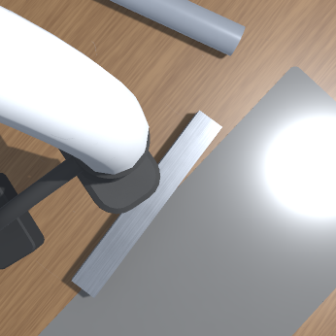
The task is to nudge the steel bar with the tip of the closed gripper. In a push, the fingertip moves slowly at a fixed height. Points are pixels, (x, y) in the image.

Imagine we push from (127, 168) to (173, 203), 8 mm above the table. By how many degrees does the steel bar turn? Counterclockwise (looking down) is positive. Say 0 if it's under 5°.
-24
